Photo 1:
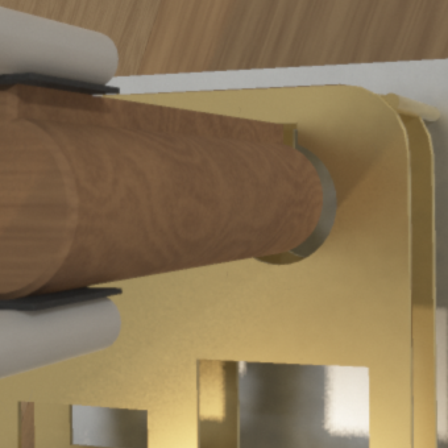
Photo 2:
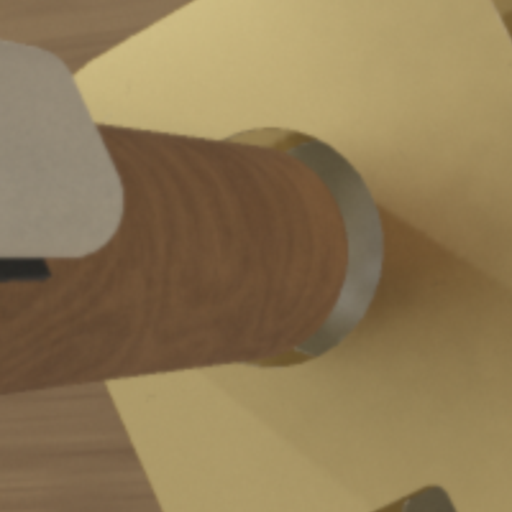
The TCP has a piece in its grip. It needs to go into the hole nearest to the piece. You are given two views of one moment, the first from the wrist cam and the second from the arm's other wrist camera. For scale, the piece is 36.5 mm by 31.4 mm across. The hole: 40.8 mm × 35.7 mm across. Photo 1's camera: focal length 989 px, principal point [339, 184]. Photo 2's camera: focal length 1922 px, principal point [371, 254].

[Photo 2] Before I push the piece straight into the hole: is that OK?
Yes. It's lined up and straight, so guide it straight in.
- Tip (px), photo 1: [272, 198]
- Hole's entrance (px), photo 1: [278, 203]
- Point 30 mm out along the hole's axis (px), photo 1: [233, 205]
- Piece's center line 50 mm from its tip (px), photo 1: [190, 200]
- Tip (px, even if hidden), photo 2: [249, 252]
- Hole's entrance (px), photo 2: [268, 247]
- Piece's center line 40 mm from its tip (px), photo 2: [127, 252]
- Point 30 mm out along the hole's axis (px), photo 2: [183, 247]
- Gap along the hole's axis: 4.0 mm
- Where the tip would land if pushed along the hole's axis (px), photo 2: [260, 252]
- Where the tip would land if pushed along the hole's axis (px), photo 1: [277, 197]
